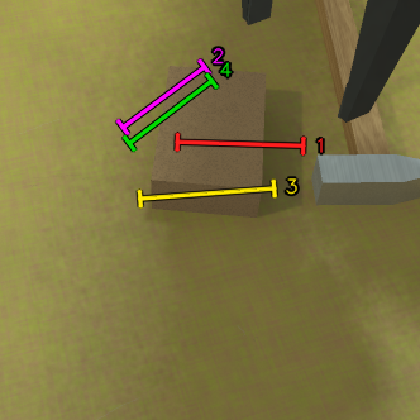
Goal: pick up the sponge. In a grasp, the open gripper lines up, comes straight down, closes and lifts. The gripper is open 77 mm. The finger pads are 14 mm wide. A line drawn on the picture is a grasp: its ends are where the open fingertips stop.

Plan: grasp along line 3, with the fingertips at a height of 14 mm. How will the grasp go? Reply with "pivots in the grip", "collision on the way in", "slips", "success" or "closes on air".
success
